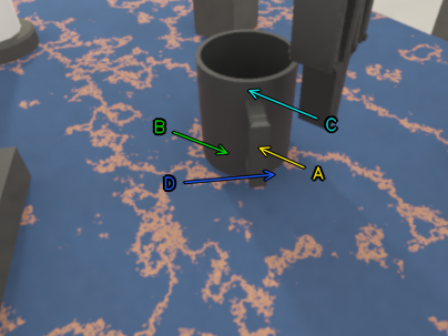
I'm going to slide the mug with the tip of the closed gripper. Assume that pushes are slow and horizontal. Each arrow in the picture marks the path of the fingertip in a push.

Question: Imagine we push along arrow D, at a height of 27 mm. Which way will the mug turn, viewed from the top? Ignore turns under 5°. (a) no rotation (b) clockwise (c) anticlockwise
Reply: c
